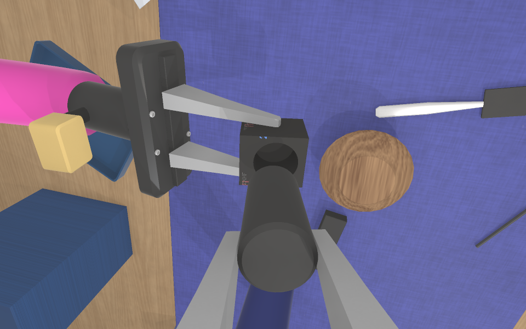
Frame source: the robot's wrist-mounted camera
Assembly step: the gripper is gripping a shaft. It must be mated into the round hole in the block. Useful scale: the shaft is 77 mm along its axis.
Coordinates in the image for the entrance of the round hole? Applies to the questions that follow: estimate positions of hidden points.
(275, 163)
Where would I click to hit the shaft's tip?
(272, 188)
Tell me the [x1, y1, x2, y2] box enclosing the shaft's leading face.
[250, 167, 294, 208]
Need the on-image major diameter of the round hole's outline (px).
45
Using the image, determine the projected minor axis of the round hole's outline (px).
39
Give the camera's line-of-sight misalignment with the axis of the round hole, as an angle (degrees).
30
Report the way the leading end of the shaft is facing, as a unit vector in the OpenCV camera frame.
[0.01, -0.29, 0.96]
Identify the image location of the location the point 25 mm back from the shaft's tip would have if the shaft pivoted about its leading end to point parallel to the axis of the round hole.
(274, 214)
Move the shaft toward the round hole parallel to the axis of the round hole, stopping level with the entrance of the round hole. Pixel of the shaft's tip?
(271, 165)
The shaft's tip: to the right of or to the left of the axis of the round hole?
Left
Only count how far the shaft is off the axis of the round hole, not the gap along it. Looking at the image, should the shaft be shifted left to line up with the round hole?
No
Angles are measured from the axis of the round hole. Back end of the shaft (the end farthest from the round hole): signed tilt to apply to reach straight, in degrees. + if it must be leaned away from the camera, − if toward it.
13°
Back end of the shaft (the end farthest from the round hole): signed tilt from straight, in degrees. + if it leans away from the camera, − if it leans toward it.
-13°
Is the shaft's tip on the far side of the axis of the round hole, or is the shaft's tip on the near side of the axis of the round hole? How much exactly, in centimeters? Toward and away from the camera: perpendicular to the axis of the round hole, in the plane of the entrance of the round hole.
0.16 cm to the far side
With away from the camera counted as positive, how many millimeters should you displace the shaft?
-1.6 mm
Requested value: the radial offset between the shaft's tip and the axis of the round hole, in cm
0.35
